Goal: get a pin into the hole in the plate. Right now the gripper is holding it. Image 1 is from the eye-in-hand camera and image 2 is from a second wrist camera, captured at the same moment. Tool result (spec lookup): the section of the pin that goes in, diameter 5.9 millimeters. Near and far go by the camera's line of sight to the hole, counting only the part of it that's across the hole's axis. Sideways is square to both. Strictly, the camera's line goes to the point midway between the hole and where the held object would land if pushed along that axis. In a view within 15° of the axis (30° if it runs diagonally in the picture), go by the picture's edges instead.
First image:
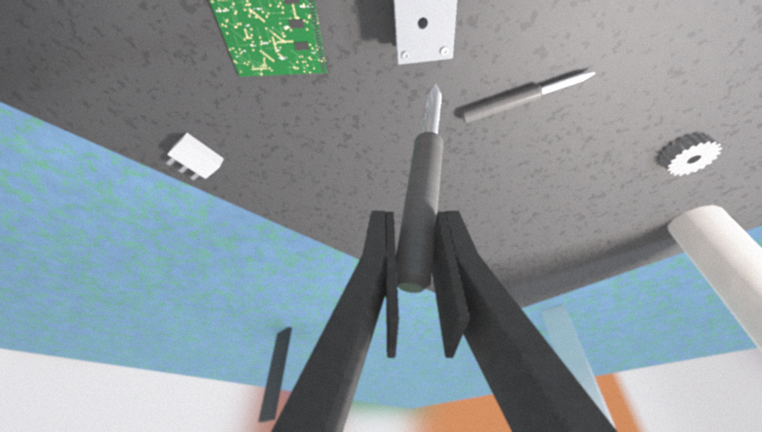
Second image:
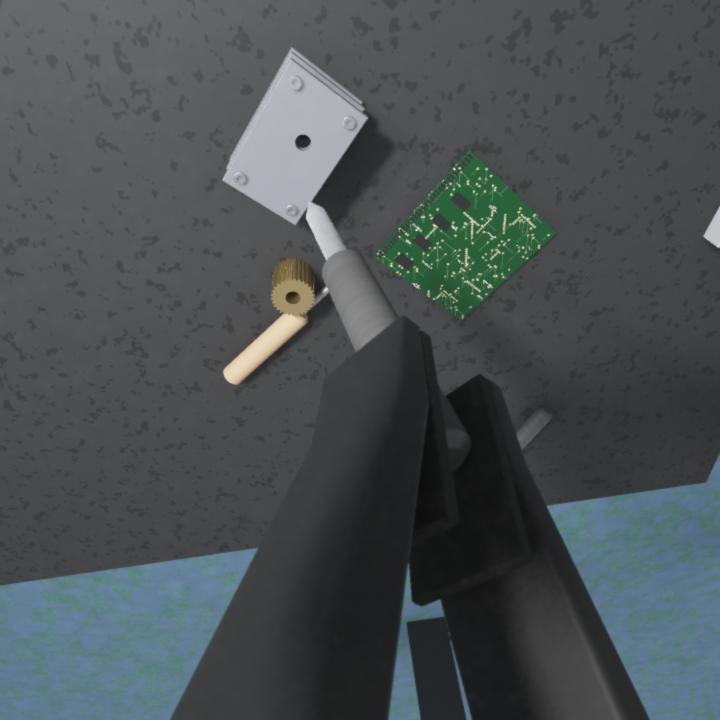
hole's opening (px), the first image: [422, 23]
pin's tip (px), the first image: [436, 84]
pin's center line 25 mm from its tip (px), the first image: [431, 119]
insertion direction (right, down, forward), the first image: [0.00, -0.77, 0.64]
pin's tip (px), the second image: [309, 203]
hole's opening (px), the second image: [303, 142]
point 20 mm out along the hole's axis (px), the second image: [303, 158]
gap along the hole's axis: 69.8 mm
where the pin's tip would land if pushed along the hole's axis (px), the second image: [308, 135]
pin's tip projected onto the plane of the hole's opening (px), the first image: [422, 30]
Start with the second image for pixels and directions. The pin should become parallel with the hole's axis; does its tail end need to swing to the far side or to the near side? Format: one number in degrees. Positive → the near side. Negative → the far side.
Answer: +1.5
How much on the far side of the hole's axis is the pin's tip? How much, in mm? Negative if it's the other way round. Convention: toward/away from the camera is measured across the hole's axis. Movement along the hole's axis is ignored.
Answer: -3.1
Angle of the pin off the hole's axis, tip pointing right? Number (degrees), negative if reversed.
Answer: -11.8
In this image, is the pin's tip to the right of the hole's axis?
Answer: yes
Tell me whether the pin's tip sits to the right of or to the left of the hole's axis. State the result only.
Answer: right
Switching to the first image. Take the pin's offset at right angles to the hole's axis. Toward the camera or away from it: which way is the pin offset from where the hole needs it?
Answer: Away
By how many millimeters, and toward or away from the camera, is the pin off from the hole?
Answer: 3.6 mm away from the camera.
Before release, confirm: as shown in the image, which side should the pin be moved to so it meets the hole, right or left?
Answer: Right
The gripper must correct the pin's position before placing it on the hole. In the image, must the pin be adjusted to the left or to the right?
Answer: To the right
